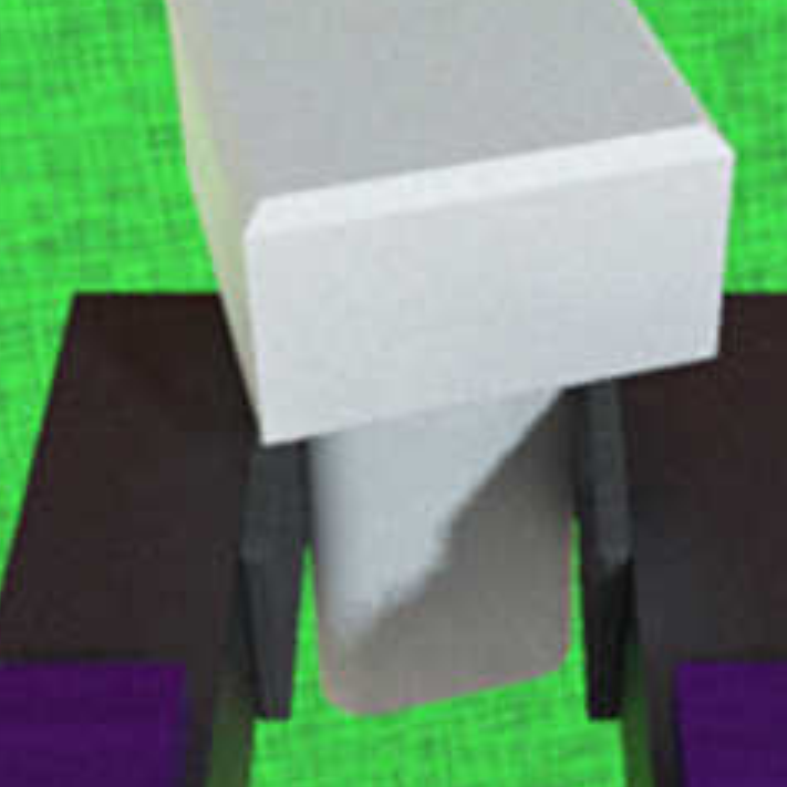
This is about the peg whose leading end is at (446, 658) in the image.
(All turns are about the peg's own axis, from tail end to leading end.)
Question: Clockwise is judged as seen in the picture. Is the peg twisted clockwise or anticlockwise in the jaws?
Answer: Anticlockwise

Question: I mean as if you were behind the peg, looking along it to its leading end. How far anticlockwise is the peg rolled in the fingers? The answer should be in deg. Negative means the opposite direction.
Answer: 16

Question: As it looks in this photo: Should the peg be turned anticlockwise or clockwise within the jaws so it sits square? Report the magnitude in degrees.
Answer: Clockwise, 16°

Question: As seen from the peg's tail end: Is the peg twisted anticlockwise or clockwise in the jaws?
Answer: Anticlockwise
